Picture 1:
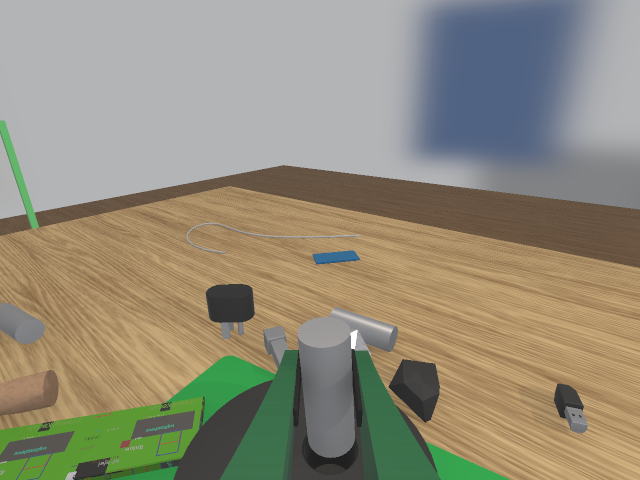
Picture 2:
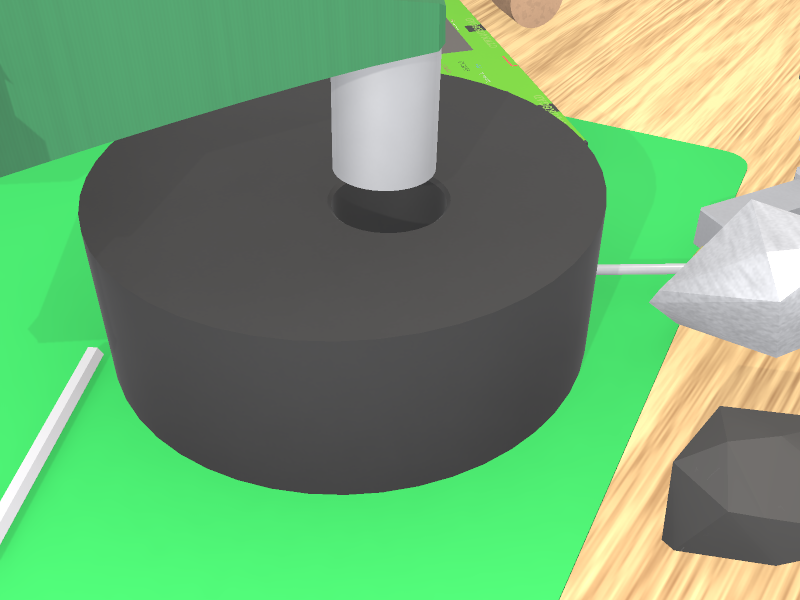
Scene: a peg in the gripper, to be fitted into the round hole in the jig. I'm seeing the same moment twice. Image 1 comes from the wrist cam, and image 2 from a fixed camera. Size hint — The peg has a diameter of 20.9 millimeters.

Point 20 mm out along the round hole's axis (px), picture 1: x=329, y=414
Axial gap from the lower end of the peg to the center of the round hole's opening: 8.0 mm
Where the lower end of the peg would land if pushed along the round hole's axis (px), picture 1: x=331, y=449
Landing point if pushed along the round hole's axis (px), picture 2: x=384, y=200
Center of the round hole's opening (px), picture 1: x=330, y=447
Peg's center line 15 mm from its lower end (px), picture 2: x=385, y=96
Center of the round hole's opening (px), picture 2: x=389, y=198
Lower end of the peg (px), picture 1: x=331, y=436
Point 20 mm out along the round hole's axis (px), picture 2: x=387, y=110
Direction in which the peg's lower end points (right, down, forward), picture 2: [-0.02, 0.82, 0.57]
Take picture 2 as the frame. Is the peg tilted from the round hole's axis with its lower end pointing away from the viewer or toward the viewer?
Toward
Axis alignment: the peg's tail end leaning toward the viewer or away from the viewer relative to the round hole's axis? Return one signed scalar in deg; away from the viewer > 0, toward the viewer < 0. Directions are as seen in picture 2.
+3
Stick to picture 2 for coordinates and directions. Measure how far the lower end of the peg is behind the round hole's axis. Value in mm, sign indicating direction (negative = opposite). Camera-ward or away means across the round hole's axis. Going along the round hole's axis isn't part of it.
-0.6
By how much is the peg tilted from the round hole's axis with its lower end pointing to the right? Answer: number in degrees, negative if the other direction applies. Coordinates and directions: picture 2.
-2
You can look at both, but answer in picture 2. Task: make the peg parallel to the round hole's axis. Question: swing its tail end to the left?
Yes
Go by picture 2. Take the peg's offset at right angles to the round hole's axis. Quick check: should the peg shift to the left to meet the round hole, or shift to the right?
It should shift to the right.
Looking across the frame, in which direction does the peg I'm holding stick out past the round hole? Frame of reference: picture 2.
To the left.
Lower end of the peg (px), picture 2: x=384, y=166
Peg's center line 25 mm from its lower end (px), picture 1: x=328, y=391
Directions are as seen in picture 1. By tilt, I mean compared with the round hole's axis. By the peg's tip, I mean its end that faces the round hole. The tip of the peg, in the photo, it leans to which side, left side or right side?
right
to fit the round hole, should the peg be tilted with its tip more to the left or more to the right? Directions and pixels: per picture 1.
left
